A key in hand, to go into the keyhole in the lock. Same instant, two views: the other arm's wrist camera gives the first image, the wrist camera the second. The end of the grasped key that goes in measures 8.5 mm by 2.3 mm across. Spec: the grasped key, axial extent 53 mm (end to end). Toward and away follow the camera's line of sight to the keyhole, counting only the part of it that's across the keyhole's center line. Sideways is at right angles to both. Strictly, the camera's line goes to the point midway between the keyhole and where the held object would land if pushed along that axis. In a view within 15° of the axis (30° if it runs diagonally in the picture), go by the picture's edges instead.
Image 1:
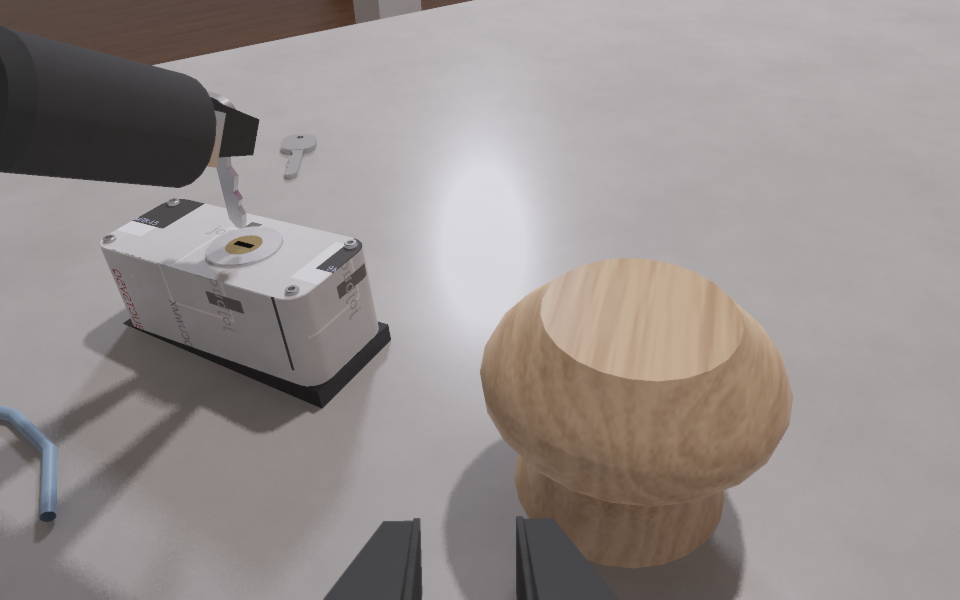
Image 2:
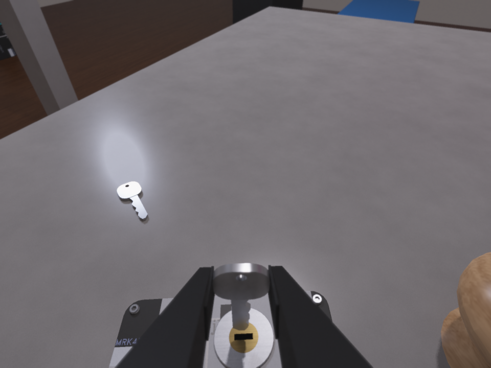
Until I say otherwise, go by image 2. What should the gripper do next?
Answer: Swing the key's rear end 4 degrees to the left, pivoting on its tip. Shift the key 1.4 mm toward the viewer. Then push it straight in.
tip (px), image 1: [241, 226]
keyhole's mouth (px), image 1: [244, 244]
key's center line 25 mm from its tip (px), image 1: [226, 168]
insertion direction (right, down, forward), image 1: [0.08, 0.82, 0.57]
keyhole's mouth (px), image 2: [243, 336]
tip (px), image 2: [241, 327]
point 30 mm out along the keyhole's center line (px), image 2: [238, 309]
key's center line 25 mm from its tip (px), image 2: [241, 303]
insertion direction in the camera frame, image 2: [0.07, 0.73, 0.68]
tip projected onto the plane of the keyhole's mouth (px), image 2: [242, 333]
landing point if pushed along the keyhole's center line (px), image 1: [245, 242]
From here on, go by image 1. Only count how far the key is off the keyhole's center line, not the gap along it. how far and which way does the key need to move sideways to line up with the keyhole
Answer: 0.9 mm left
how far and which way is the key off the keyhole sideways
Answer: 0.9 mm right
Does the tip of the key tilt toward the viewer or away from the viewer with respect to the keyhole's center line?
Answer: away
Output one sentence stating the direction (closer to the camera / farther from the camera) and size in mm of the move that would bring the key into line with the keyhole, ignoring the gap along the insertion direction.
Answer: Move it 1.1 mm closer to the camera.
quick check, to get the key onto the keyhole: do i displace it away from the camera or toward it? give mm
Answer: toward the camera, 1.1 mm
